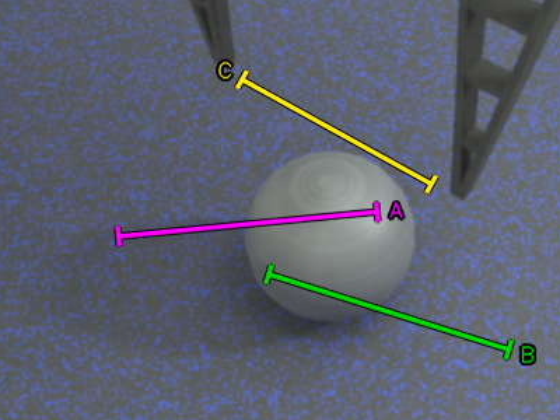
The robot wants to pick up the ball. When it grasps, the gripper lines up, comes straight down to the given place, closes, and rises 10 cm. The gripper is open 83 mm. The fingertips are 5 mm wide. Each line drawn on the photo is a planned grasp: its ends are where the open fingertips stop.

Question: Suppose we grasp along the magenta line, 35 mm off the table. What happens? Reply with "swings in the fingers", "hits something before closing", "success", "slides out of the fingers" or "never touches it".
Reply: hits something before closing
